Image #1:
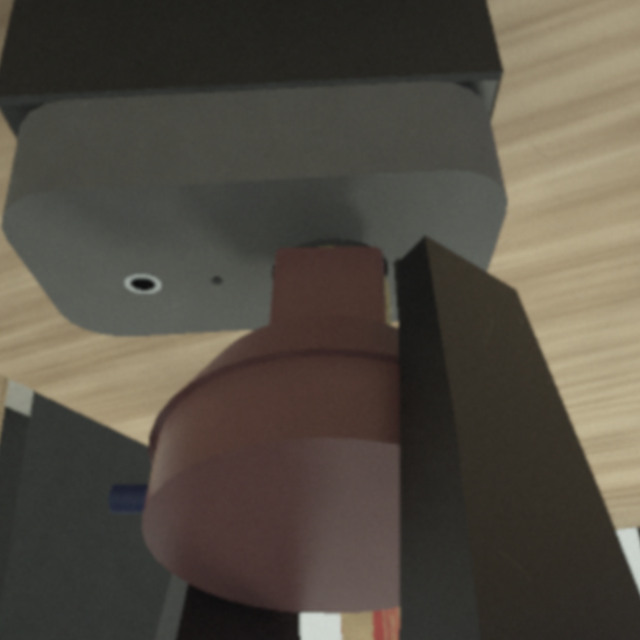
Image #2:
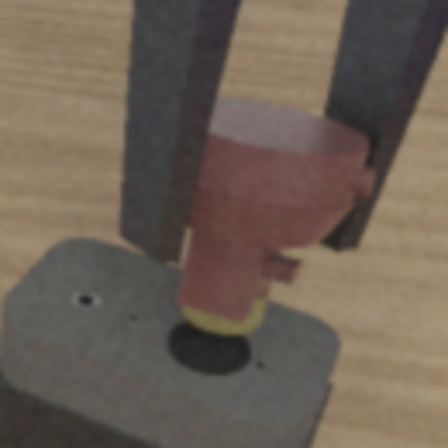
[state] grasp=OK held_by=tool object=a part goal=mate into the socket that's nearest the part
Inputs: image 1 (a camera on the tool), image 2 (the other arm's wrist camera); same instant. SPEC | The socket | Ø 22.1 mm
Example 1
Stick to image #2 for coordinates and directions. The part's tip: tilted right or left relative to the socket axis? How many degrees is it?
0°
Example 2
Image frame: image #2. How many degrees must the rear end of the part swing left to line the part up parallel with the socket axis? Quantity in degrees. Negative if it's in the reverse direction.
0
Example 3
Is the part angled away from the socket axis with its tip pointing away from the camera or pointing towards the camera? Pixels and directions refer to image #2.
Towards
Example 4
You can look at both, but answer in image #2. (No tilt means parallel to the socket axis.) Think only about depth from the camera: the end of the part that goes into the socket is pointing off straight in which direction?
Toward the camera
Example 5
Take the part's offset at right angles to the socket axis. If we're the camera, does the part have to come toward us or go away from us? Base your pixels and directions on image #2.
toward us
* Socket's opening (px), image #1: (330, 273)
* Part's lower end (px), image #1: (331, 285)
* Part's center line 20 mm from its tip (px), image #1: (330, 371)
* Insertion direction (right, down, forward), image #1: [-0.06, -0.88, 0.46]
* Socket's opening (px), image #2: (209, 346)
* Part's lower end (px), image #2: (219, 318)
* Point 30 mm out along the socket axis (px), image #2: (231, 249)
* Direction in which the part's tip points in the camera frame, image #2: [-0.15, 0.85, 0.51]
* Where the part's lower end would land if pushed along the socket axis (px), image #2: (215, 336)
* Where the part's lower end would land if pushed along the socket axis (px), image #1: (329, 258)
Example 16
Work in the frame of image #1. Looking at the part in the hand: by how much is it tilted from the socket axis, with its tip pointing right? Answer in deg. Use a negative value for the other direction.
3
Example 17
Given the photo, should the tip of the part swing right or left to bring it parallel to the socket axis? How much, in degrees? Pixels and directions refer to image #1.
Left, 3°
